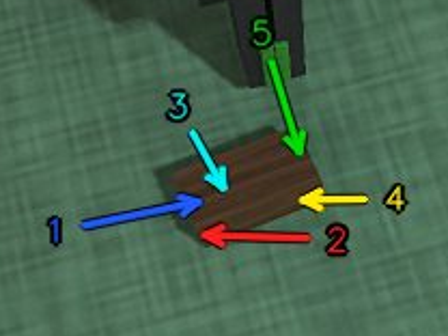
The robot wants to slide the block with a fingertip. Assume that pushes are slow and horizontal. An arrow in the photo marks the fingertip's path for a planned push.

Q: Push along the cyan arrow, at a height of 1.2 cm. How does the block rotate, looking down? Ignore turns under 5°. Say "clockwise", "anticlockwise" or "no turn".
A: anticlockwise
